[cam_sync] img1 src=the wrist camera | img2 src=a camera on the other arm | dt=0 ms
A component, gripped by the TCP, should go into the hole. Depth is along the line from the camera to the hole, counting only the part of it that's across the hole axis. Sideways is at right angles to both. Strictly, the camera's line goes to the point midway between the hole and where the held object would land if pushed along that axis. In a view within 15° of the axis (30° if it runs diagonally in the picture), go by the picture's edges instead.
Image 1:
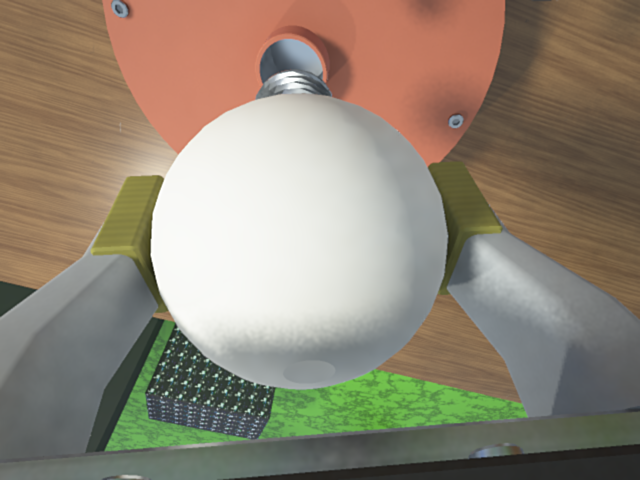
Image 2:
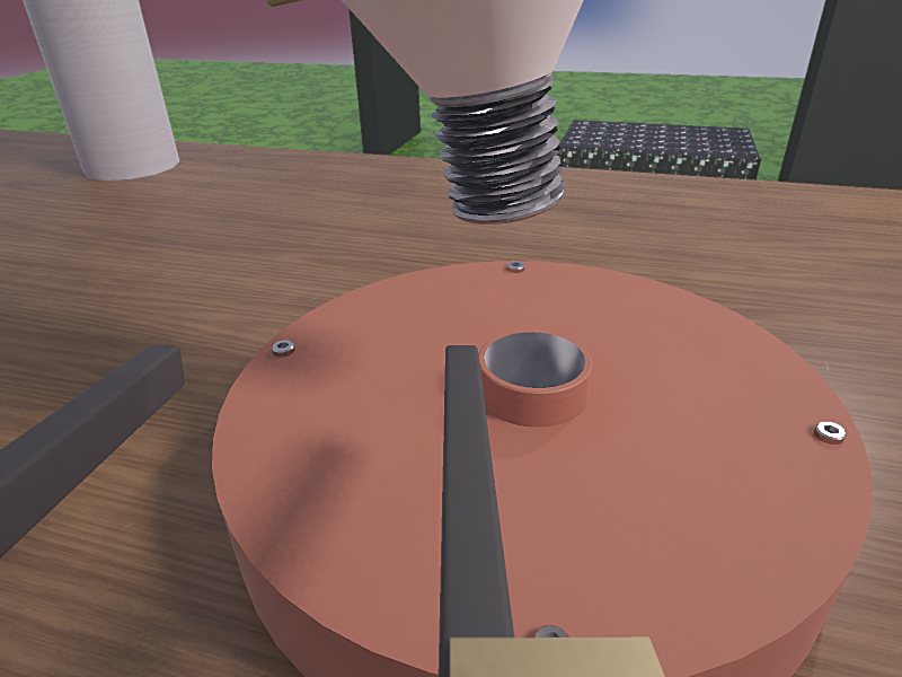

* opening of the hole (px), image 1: (291, 74)
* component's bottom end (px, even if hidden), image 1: (294, 108)
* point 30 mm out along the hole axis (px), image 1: (278, 105)
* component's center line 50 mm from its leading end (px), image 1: (300, 211)
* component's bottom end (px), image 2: (508, 203)
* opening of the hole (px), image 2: (534, 358)
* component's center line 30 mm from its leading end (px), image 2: (485, 58)
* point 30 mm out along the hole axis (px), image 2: (540, 256)
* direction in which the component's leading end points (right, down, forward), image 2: [0.19, 0.83, 0.52]
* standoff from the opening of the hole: 46.3 mm
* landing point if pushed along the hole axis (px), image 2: (503, 373)
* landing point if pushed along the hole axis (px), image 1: (311, 57)
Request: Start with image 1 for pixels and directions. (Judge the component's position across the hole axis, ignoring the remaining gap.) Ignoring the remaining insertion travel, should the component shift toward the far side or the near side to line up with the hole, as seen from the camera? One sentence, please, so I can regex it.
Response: It should shift toward the far side.
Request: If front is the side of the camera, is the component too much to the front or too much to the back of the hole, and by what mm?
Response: Too much to the front, 9.8 mm.
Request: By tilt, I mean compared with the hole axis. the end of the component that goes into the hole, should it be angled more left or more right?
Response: right
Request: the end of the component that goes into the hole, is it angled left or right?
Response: left
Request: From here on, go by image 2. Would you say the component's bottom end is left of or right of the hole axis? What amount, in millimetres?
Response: left, 8.0 mm
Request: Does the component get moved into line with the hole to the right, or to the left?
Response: right
